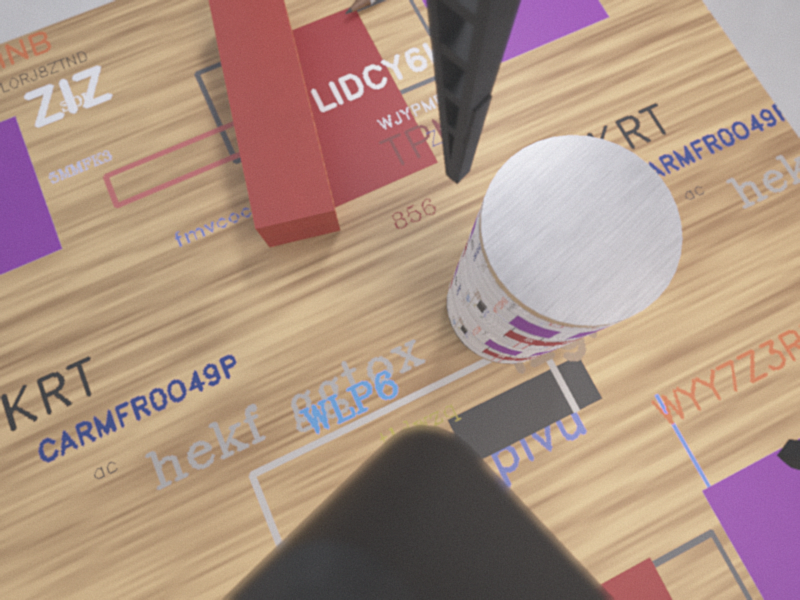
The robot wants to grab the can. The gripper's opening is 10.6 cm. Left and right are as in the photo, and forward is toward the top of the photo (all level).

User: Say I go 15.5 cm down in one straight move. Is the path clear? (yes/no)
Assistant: no
